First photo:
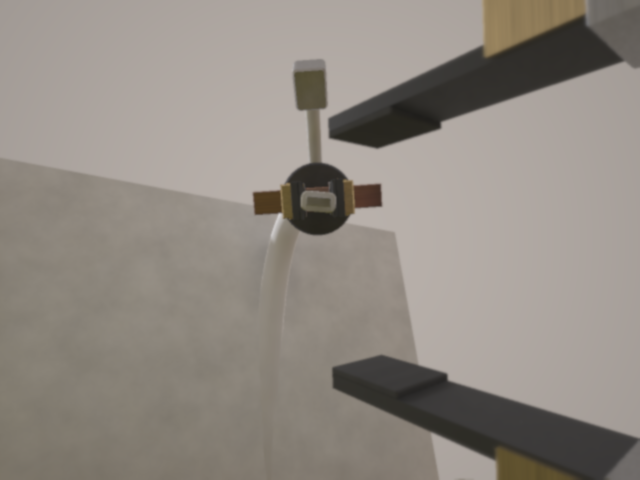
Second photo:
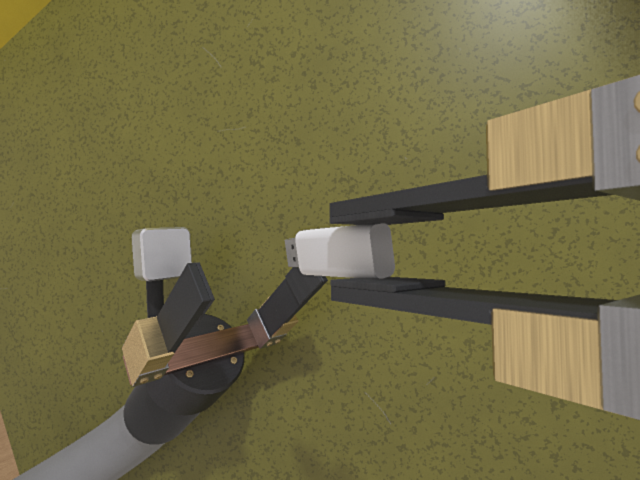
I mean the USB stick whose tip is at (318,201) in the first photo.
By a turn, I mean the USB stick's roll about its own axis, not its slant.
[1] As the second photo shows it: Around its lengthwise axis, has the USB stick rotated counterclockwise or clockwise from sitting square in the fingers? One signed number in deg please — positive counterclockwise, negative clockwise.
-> 9
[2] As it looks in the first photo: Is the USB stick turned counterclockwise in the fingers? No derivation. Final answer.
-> no
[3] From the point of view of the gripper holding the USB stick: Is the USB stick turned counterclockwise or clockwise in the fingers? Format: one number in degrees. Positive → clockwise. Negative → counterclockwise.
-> -9
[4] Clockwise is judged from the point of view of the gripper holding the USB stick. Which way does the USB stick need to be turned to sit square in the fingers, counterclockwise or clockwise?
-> clockwise
